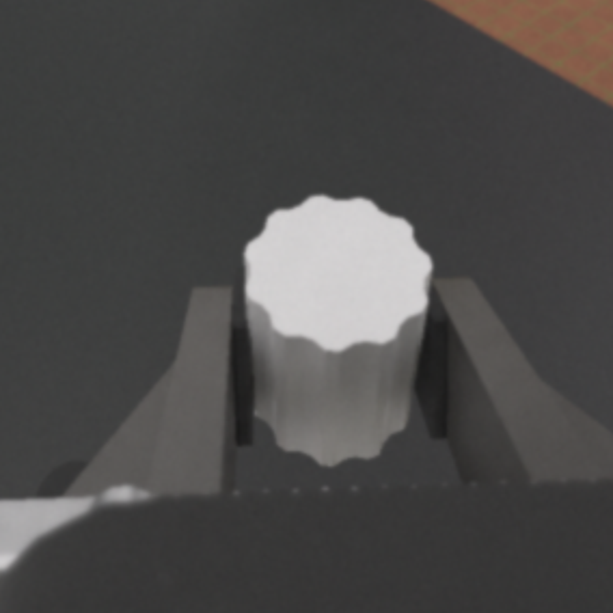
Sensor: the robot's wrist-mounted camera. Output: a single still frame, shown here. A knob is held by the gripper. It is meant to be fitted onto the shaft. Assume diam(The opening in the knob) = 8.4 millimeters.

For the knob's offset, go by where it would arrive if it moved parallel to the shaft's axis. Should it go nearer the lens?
Yes
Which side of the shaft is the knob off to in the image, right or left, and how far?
Right, 31.7 mm
